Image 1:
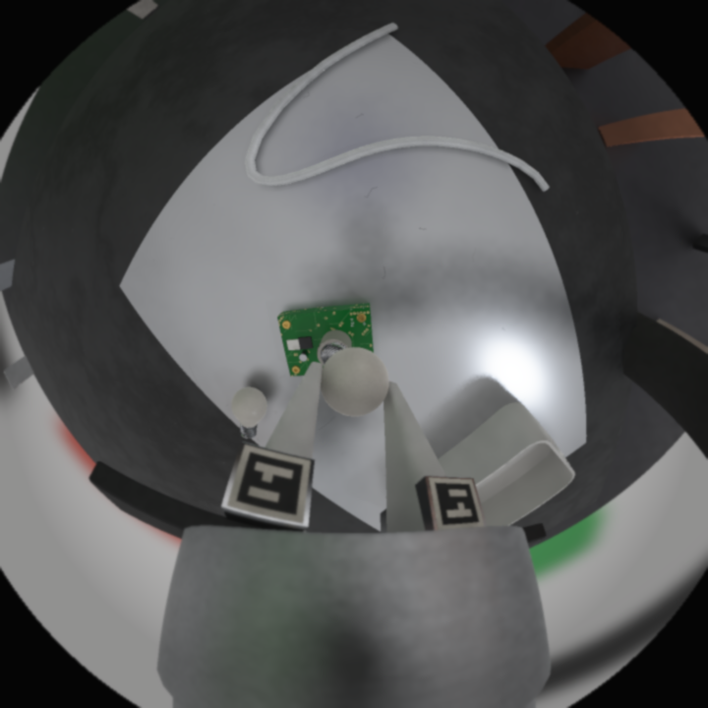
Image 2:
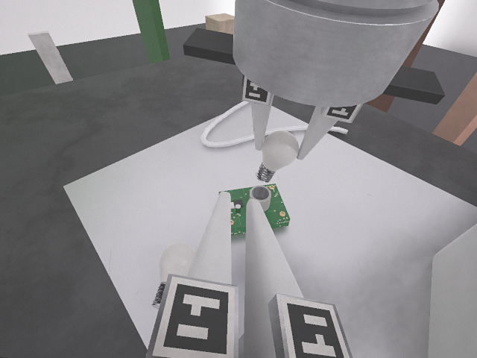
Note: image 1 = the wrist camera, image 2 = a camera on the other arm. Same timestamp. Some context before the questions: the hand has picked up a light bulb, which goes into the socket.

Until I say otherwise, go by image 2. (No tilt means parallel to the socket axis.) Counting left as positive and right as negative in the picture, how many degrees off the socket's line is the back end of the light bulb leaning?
-21°

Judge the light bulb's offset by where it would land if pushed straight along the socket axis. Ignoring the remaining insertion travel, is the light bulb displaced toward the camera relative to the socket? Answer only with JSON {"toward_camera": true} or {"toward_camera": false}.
{"toward_camera": false}

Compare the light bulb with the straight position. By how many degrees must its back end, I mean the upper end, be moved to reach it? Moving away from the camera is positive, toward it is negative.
-9°
